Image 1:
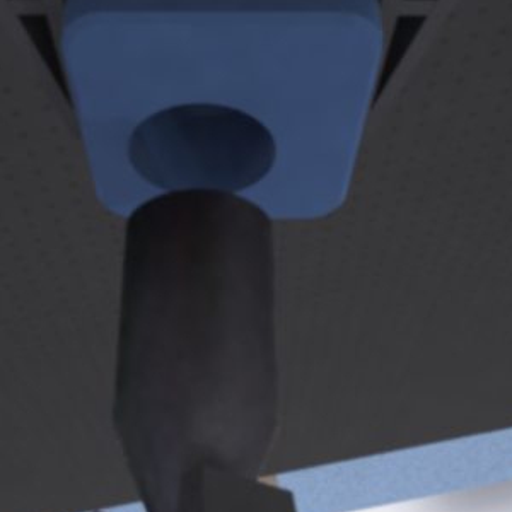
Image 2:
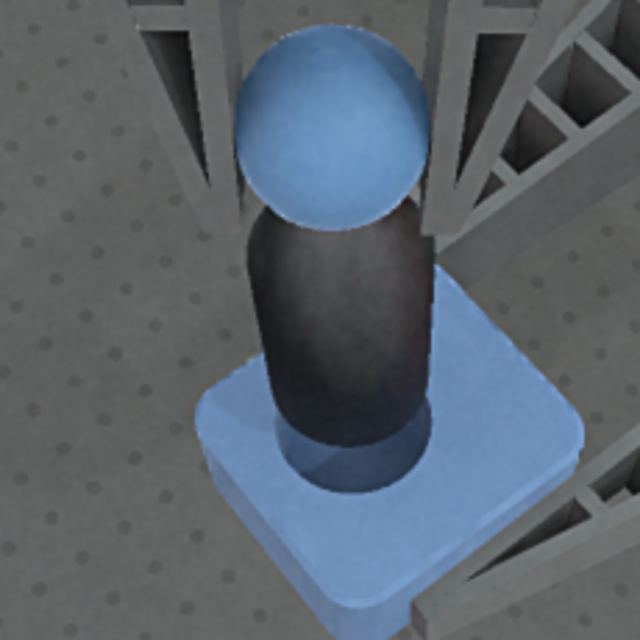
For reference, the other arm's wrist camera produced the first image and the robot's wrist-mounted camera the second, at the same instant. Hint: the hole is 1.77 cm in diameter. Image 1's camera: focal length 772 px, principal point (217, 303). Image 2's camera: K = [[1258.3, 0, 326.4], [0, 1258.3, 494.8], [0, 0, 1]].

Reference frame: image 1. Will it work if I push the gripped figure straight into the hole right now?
Yes. It's lined up and straight, so guide it straight in.
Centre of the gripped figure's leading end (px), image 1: (199, 229)
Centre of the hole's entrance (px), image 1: (201, 154)
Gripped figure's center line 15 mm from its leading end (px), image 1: (197, 351)
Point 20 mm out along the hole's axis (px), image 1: (199, 303)
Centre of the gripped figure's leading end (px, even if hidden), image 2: (349, 377)
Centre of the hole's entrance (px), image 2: (353, 421)
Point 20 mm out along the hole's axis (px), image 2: (347, 331)
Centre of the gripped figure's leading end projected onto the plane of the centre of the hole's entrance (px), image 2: (352, 421)
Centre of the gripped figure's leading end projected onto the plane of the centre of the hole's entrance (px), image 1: (201, 154)
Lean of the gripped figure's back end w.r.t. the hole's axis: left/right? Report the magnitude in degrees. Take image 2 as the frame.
0°
